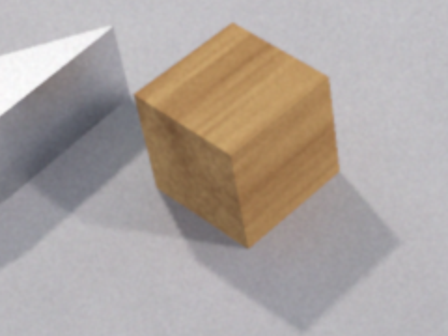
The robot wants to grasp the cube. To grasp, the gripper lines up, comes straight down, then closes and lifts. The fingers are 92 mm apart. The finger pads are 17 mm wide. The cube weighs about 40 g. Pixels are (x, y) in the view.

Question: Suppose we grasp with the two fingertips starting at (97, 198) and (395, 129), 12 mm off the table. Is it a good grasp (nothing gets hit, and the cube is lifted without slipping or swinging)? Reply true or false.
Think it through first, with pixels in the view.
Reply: Way in: clear.
The fingers overlap it by 28 mm from their tips.
Width at the pads: 54 mm
Once gripped, the pads press on it about 10° from head-on.
Weight: about 40 g
Center of mass: (240, 133), 6 mm horizontally from the middle of where it's gripped
The pads can hold that.
Answer: true
